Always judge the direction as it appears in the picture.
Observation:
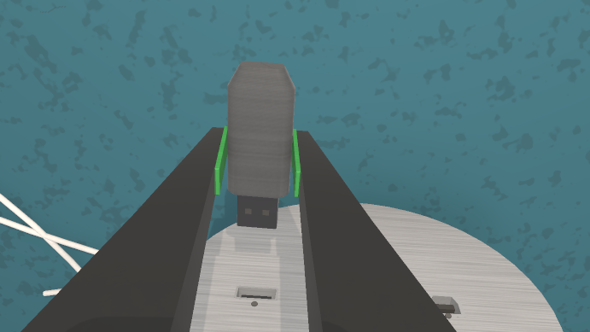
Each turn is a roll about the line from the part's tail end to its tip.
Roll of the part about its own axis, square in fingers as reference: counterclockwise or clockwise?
Clockwise
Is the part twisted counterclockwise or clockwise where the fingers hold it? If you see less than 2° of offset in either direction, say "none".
Clockwise
